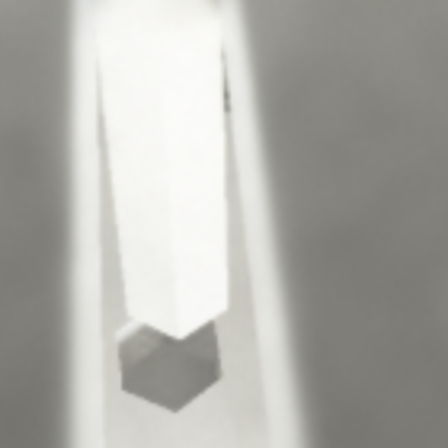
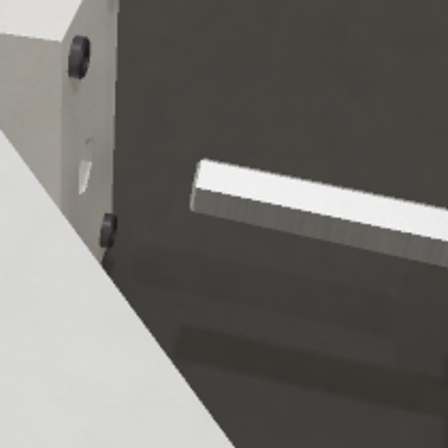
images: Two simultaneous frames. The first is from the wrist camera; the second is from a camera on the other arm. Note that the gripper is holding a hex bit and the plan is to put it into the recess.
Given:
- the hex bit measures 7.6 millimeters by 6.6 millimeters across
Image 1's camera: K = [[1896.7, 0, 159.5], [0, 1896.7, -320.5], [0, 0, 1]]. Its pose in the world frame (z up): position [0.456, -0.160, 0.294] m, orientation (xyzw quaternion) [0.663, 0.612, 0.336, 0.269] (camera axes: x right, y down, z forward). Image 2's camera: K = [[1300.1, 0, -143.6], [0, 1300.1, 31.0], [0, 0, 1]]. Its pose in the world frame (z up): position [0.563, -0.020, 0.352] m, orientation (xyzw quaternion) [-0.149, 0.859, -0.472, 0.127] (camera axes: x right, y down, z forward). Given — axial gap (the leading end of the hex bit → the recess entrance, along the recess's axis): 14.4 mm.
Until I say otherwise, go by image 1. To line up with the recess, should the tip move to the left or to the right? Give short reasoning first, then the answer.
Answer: Tip at (175, 287), recess at (169, 354)
Gap along the axis ≈ 14.4 mm
Pushed straight in, it lands at (179, 362)
Its miss has a component of 10.1 px to the right
Scale that way ≈ 13.7 px/mm
Offset = 10.1 / 13.7 = 0.7 mm
Final answer: Left

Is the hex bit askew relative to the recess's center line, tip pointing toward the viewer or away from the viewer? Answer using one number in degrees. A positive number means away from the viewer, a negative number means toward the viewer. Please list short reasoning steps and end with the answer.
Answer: Tip at (175, 287)
30 mm back along its center line: (159, 52)
If it were straight, that would be at (165, 77)
The difference has a component of 25.5 px away from the viewer
At about 16.42 px/mm, that's 25.5 / 16.42 = 1.6 mm
Its back end leans asin(1.6 / 30) = 3° that way, so its tip points toward the viewer
Final answer: -3

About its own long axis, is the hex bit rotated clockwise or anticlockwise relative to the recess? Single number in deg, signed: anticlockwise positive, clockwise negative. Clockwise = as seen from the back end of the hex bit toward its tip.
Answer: -3

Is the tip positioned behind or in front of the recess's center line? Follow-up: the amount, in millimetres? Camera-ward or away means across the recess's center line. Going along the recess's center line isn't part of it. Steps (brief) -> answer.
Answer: Image 1: tip at (175, 287), recess at (169, 354)
Image 2: tip at (194, 183), recess at (85, 165)
Let g be the gap along the axis, d the offset away from image 1's camera, and s the offset to the right in image 1
s ≈ 0.7 mm
In image 1 it looks 4.2 mm out along the axis: 0.34 g + 0.94 d - 0.01 s = 4.2
In image 2 it looks 14.0 mm out along the axis: 0.98 g + 0.1 d - 0.15 s = 14.0
Solving: g = 14.5 mm, d = -0.8 mm
Final answer: In front, 0.8 mm

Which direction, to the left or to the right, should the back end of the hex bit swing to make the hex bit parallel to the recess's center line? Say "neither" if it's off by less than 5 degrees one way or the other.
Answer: neither

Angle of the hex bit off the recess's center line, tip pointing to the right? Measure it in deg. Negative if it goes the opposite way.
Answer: 1
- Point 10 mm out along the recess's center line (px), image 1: (165, 303)
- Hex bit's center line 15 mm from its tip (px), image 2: (316, 209)
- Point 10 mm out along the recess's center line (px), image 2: (161, 178)
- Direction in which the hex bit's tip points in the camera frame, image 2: [-0.93, -0.18, 0.33]
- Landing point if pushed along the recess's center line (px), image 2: (84, 164)

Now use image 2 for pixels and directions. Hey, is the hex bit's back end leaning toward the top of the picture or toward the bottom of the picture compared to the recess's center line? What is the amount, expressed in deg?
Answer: Down, 2 degrees

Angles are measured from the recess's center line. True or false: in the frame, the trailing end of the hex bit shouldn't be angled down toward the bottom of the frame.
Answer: True
